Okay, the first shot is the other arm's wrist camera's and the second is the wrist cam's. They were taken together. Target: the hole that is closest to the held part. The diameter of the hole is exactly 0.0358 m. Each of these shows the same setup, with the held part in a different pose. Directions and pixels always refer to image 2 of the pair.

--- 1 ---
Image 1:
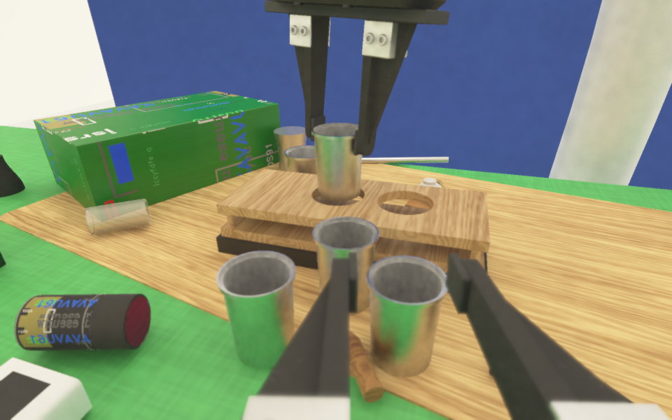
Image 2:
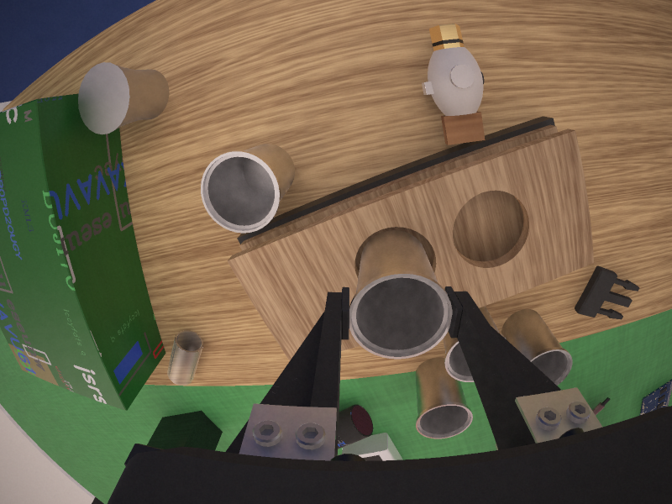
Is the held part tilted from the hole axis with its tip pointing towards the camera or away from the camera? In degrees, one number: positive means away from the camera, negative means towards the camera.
0
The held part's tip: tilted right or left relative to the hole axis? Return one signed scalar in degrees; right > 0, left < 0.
0
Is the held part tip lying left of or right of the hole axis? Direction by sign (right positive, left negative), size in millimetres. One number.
-0.7
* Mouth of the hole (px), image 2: (395, 265)
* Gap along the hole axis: 0.2 mm

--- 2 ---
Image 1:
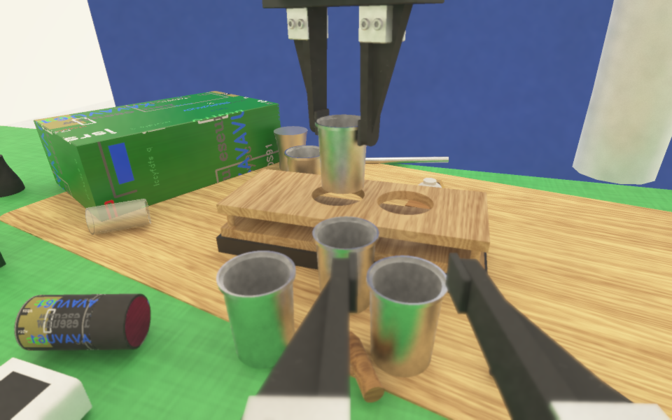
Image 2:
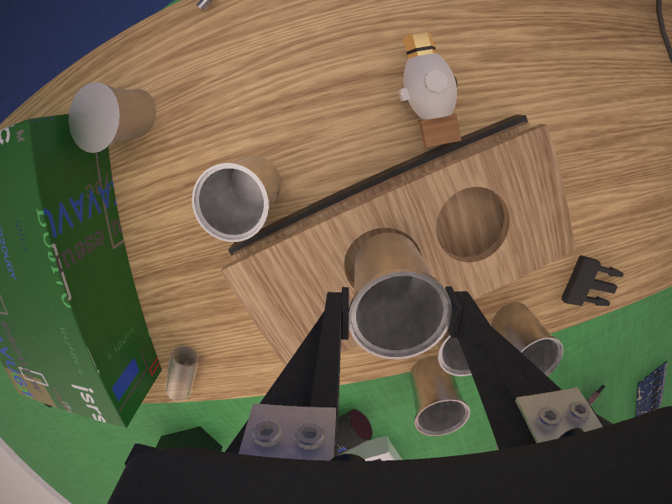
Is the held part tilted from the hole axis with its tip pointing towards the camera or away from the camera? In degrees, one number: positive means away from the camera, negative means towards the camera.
0
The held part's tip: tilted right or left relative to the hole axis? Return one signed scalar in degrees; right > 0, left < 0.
0
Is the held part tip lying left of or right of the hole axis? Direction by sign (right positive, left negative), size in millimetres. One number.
2.0
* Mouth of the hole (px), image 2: (383, 265)
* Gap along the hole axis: 5.6 mm

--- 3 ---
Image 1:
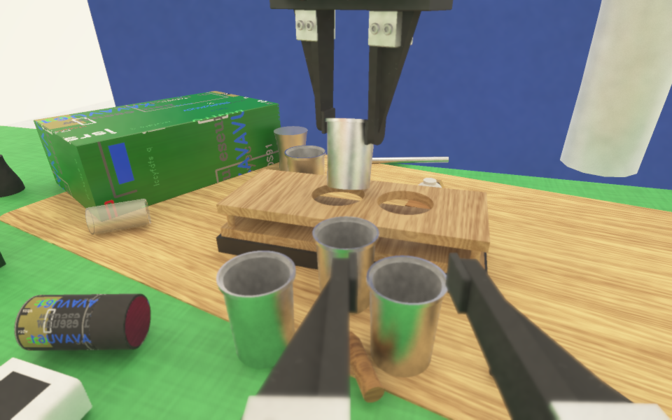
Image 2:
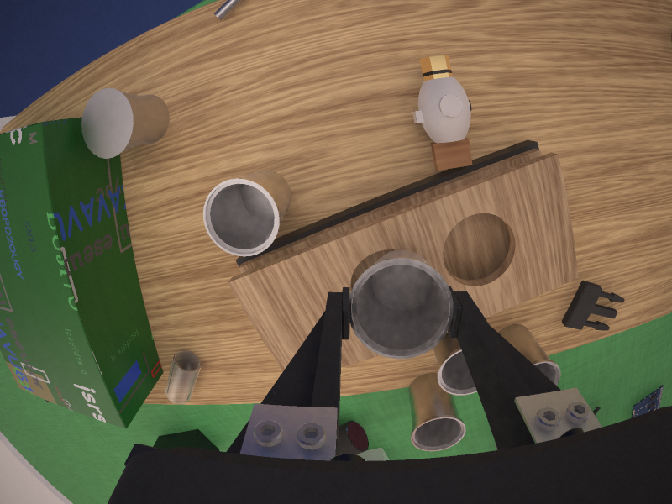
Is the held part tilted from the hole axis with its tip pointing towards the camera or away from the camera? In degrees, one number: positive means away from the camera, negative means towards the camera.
15
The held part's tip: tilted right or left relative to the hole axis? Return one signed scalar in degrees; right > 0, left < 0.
4
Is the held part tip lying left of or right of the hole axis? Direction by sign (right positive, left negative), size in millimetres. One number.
5.8
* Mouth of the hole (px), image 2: (389, 285)
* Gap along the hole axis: 5.3 mm
